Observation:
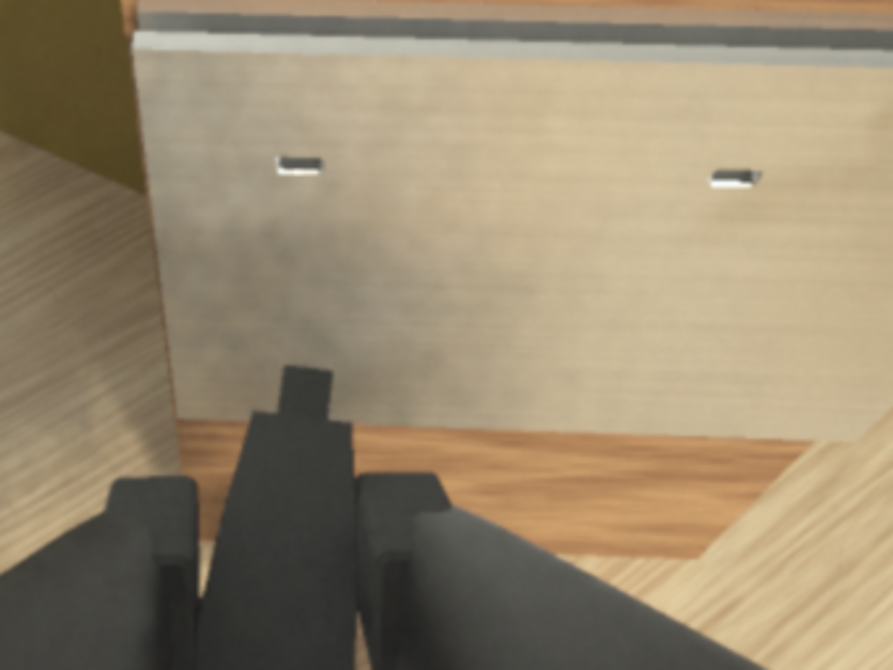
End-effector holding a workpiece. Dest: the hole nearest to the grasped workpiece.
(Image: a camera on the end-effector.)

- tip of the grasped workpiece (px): (308, 370)
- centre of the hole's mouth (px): (300, 165)
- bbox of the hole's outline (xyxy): [277, 157, 323, 172]
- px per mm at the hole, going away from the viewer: 6.4
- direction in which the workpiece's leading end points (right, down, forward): [0.14, -0.92, 0.37]
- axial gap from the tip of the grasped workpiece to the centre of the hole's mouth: 30 mm
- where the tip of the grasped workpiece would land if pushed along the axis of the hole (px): (312, 109)
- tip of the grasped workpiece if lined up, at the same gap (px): (294, 416)
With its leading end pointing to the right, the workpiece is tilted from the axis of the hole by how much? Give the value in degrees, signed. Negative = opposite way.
+6
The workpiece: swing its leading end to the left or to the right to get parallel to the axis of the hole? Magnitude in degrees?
left, 6°
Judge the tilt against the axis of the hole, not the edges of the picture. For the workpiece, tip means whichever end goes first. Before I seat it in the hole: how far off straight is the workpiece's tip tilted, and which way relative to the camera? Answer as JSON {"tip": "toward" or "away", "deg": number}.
{"tip": "toward", "deg": 8}
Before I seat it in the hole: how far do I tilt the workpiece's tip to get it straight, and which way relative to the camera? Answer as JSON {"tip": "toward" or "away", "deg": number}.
{"tip": "away", "deg": 8}
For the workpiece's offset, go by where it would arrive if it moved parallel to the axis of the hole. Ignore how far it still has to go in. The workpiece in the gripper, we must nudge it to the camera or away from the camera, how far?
Away from the camera, 8 mm.
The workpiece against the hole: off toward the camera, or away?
toward the camera
